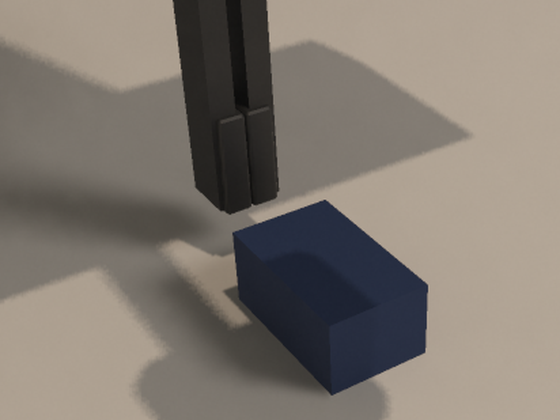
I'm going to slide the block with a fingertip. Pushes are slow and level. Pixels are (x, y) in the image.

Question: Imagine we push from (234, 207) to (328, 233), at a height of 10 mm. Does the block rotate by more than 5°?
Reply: Yes.

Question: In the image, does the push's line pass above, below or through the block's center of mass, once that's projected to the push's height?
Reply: Above it

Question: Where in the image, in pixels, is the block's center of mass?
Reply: (328, 292)
